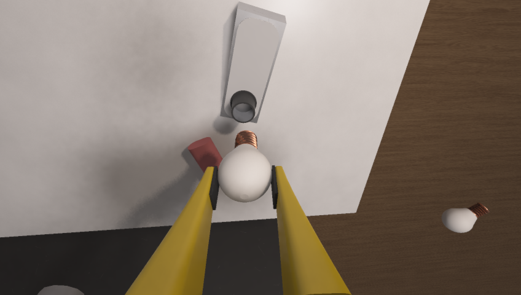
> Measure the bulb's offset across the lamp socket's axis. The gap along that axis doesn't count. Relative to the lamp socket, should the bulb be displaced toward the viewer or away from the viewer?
Toward the viewer
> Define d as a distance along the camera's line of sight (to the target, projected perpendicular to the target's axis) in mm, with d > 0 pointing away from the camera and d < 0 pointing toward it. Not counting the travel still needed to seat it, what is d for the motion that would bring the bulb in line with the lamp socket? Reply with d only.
-3.6
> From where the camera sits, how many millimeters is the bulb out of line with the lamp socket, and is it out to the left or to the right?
3.0 mm, to the right
